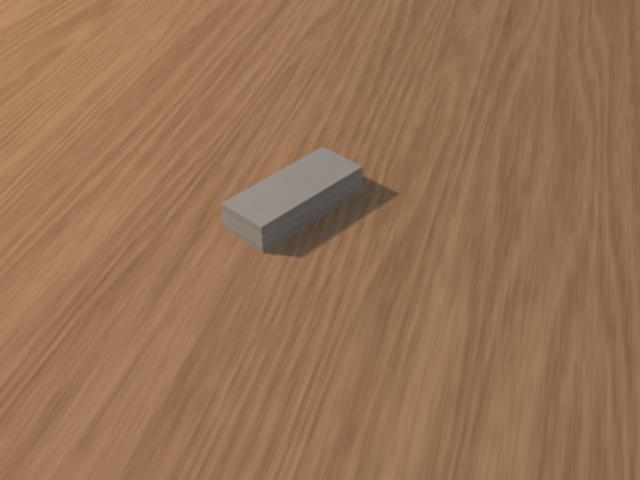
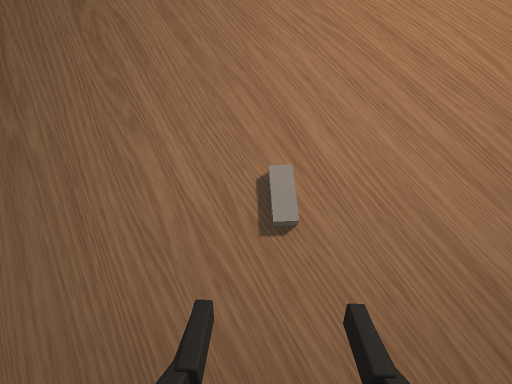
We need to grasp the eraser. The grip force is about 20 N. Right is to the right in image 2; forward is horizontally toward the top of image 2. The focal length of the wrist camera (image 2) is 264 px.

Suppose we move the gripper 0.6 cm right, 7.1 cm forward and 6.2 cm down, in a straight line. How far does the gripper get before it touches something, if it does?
All the way

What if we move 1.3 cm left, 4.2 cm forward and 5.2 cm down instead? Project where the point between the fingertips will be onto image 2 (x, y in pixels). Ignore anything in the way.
(252, 248)

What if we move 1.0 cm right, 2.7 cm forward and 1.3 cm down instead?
(293, 258)
